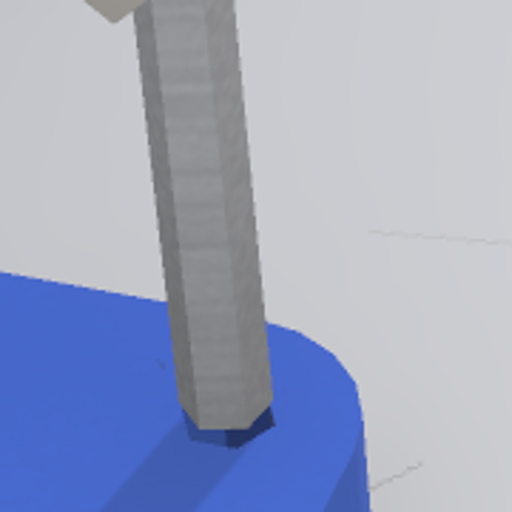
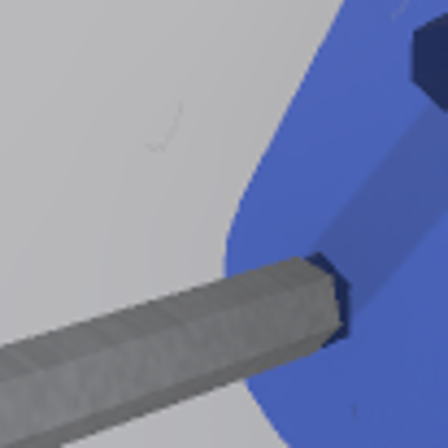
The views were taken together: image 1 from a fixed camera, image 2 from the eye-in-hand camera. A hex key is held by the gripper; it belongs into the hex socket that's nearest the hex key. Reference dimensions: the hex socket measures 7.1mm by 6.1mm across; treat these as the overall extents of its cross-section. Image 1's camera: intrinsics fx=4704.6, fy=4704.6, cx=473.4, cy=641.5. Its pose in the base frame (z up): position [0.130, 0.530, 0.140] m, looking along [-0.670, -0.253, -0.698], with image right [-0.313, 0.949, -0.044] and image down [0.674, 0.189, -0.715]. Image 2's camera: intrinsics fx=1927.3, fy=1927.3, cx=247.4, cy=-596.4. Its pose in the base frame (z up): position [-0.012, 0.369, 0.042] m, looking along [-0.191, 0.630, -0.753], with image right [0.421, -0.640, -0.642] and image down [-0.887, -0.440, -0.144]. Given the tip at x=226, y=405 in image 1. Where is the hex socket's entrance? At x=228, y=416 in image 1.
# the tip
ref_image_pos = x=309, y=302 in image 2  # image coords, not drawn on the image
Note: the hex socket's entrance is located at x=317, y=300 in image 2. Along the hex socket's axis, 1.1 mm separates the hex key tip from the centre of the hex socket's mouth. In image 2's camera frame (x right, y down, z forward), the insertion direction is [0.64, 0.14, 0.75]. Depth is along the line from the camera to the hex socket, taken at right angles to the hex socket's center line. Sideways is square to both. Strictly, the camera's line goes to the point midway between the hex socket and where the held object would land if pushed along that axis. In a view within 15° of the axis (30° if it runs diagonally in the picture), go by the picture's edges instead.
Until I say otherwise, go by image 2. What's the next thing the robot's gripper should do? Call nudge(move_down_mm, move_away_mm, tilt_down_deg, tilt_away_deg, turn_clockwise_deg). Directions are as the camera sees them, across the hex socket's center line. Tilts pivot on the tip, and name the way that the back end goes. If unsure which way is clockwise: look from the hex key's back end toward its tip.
nudge(0.0, 0.1, 0, 0, 17)
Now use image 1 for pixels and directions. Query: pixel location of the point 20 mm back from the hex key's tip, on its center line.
x=202, y=182
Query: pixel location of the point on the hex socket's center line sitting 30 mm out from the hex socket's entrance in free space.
x=191, y=76
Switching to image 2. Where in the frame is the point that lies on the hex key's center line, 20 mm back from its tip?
x=123, y=365
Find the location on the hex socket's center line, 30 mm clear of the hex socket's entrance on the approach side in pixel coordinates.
x=25, y=399
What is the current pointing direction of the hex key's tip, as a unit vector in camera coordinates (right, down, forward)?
[0.64, 0.14, 0.75]
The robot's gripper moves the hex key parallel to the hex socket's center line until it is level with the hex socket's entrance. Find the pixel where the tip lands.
x=318, y=299
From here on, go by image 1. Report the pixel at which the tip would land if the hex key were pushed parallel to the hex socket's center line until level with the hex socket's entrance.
x=227, y=417
